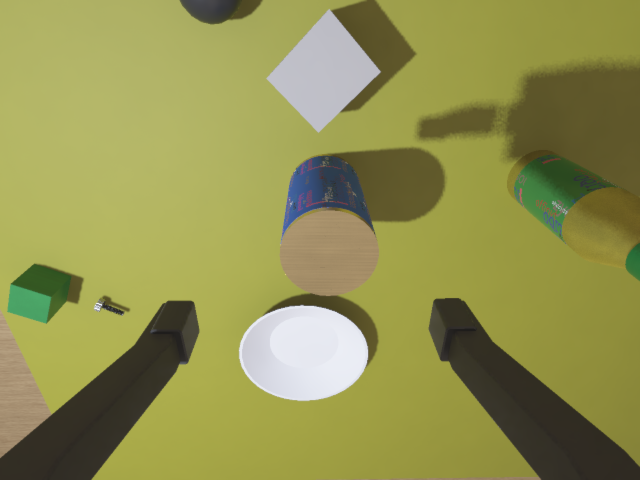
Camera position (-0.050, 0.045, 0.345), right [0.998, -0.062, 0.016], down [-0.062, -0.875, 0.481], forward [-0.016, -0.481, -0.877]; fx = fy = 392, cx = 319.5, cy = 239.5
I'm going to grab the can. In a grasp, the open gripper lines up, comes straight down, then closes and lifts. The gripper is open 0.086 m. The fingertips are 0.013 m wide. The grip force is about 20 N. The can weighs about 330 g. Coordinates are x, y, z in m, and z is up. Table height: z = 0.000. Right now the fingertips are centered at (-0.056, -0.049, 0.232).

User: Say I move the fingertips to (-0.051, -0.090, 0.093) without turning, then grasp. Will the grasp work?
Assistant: Yes

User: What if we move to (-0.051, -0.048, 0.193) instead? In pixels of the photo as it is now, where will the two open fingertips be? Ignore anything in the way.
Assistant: (230, 259) and (419, 257)

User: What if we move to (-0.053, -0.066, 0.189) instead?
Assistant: (233, 286) and (411, 284)

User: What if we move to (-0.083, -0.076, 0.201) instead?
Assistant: (171, 323) and (353, 321)

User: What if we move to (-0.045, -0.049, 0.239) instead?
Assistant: (222, 327) and (465, 325)
